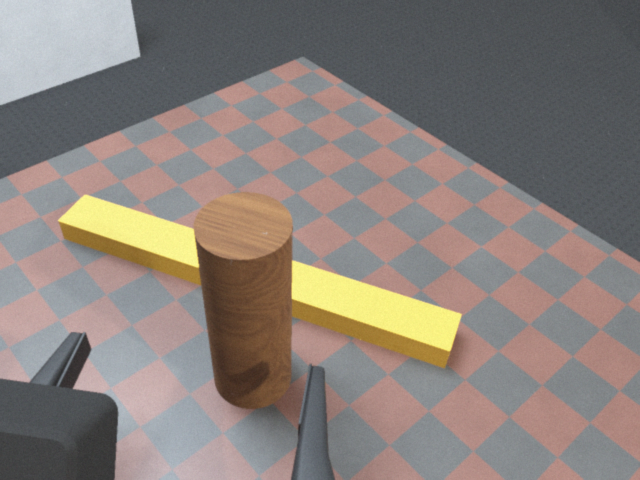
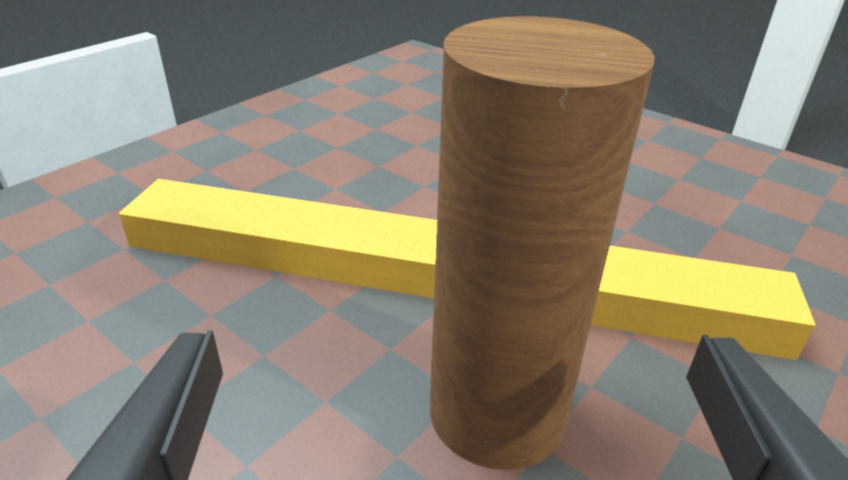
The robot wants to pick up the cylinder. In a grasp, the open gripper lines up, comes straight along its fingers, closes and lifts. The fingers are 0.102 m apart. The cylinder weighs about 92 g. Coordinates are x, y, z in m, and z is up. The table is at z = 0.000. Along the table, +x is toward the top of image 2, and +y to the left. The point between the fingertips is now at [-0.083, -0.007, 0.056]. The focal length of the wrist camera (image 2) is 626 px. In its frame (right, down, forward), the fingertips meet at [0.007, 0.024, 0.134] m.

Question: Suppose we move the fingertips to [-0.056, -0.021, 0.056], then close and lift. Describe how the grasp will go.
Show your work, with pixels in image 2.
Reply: Open fingertips: [304, 272] and [710, 276]
Their height above the table: 0.056 m
Way in: clear.
The fingers overlap it by 0.018 m from their tips.
Width at the pads: 0.040 m
Once gripped, the pads press on it about 10° from head-on.
Weight: about 92 g
Center of mass: [517, 266]
The pads can hold that.
Answer: It's held firmly, and lifts cleanly.

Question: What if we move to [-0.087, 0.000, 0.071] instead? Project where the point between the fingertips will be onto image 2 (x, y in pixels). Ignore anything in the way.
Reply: [425, 315]

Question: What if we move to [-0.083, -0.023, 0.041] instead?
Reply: [523, 402]

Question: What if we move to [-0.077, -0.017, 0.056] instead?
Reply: [501, 332]

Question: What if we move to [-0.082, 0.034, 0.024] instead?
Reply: [285, 438]

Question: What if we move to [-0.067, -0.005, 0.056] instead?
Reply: [444, 301]

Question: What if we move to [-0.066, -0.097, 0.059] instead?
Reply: [834, 295]

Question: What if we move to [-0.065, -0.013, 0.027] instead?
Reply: [472, 381]

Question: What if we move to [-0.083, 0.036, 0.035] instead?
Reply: [268, 415]
